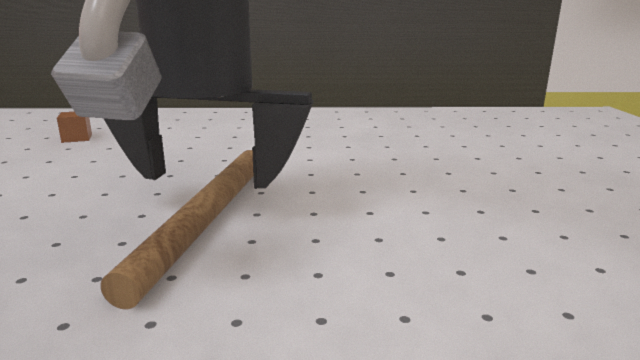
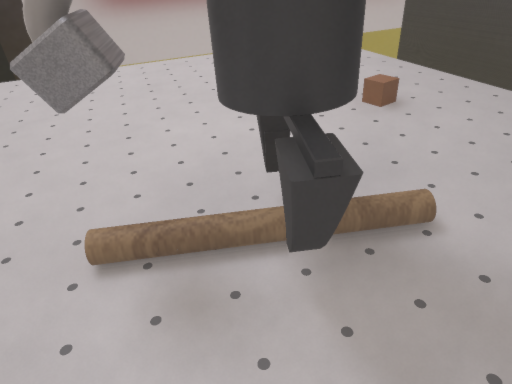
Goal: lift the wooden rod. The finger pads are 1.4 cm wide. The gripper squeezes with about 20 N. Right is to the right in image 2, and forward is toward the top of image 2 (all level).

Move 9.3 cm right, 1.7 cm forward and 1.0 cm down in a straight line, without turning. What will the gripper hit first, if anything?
Nothing
